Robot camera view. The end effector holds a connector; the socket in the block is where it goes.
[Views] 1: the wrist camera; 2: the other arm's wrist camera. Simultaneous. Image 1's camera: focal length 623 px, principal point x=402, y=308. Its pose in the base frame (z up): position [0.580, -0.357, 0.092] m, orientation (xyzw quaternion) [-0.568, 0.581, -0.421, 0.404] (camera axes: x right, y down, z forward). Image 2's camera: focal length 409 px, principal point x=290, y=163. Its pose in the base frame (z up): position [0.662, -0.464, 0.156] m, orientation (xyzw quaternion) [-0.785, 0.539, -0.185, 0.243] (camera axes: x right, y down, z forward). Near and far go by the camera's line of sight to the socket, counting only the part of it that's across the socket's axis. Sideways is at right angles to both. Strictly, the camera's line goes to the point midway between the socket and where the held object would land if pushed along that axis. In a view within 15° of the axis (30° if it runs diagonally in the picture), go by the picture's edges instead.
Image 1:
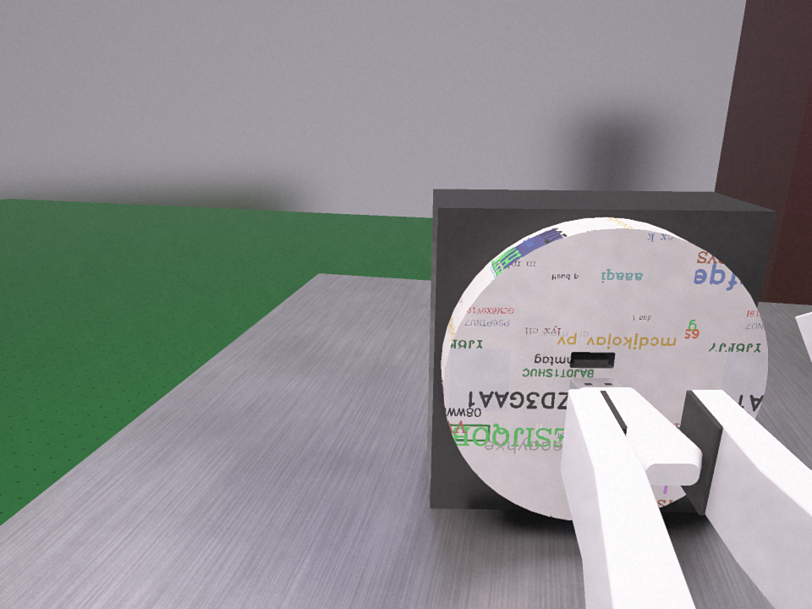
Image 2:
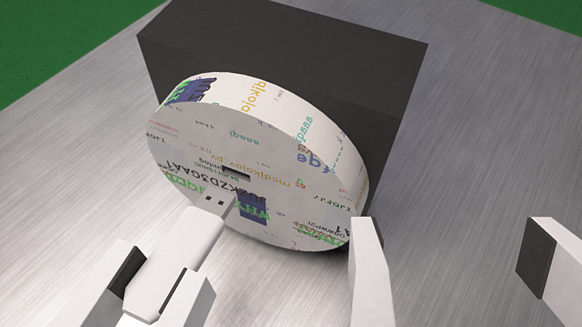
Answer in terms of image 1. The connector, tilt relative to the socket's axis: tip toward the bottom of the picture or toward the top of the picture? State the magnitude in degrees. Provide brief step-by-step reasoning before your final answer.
Tip at x=591, y=385
50 mm back along its center line: x=665, y=466
If it were straight, that would be at x=661, y=497
The difference has a component of 29.4 px toward the top of the picture
At about 4.47 px/mm, that's 29.4 / 4.47 = 6.6 mm
Its tail end leans asin(6.6 / 50) = 8° that way, so its tip points toward the bottom of the picture
Final answer: Down, 8°
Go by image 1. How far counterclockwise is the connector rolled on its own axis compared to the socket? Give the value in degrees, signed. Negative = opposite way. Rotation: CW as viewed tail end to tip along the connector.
1
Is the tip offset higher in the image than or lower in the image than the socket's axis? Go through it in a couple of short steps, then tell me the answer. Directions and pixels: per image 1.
Tip at x=591, y=385, socket at x=592, y=360
Gap along the axis ≈ 8.1 mm
Pushed straight in, it lands at x=583, y=373
Its miss has a component of 13.0 px toward the bottom of the picture
Scale that way ≈ 3.26 px/mm
Offset = 13.0 / 3.26 = 4.0 mm
Final answer: Lower
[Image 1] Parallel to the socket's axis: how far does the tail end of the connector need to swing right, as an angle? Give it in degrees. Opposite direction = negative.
0
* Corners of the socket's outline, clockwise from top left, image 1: x=571, y=351, x=615, y=352, x=613, y=368, x=569, y=368
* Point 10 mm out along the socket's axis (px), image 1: x=602, y=375
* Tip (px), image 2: x=222, y=193
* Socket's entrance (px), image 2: x=236, y=173
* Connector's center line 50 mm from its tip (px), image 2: x=143, y=307
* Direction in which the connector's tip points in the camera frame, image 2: [0.38, -0.66, 0.65]
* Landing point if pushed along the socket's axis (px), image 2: x=232, y=177
